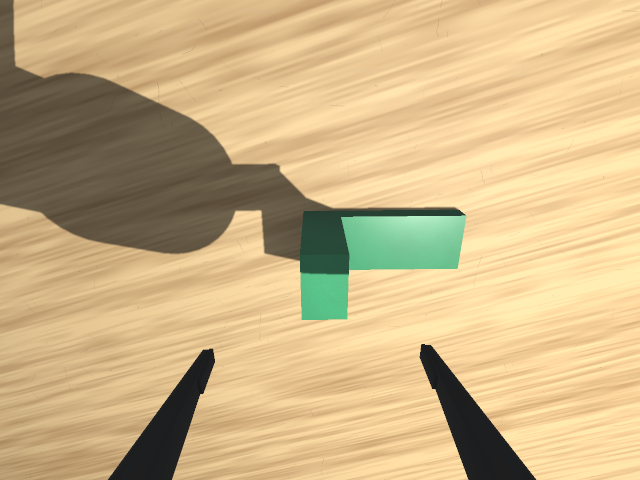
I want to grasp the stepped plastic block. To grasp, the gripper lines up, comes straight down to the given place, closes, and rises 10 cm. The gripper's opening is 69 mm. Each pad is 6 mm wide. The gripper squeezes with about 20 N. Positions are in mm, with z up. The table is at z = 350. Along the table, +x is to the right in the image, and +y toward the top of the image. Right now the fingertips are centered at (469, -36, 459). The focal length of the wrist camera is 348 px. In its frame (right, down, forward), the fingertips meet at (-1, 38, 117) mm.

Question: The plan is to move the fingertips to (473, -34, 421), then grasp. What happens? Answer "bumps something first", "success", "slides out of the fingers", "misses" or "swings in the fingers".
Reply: misses

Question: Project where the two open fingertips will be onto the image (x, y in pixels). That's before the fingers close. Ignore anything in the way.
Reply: (245, 290) and (404, 287)

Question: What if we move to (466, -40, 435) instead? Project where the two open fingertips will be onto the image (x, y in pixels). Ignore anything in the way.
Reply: (222, 320) and (392, 317)

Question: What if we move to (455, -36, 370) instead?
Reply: (230, 246) and (351, 244)

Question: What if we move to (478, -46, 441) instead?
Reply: (250, 342) and (425, 339)

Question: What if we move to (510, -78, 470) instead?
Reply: (336, 466) and (528, 461)

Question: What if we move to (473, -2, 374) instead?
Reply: (256, 190) and (388, 188)

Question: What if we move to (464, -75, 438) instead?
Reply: (225, 390) and (384, 387)

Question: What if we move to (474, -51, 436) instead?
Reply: (243, 343) and (411, 340)

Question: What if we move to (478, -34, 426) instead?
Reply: (254, 296) and (418, 293)
